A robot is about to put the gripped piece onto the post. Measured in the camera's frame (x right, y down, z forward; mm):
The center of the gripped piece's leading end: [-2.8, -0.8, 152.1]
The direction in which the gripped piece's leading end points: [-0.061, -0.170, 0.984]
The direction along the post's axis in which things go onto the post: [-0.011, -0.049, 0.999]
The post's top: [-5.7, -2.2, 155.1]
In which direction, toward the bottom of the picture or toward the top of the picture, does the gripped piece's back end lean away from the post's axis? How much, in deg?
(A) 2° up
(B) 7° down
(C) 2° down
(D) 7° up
B
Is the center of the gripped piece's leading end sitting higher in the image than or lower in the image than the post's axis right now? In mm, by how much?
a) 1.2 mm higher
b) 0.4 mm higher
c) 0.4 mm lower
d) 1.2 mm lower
d
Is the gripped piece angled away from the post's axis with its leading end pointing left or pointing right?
Left
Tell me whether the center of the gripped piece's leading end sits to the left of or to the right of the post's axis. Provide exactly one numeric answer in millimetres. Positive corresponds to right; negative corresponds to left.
2.8
